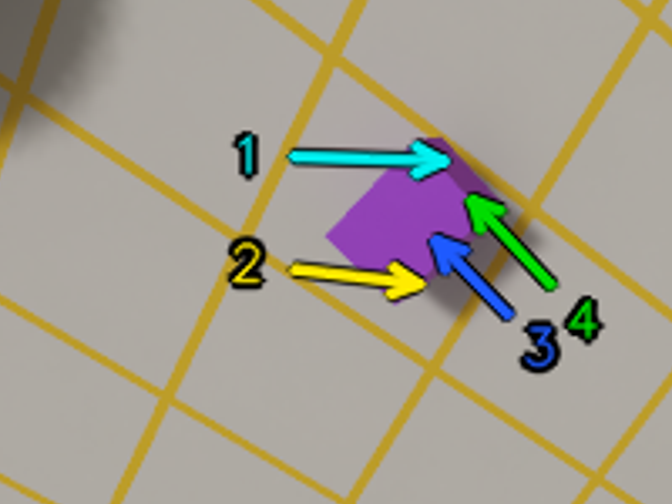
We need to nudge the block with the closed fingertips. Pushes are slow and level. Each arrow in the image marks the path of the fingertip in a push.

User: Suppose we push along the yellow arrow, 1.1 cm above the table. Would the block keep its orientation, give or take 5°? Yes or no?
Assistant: No
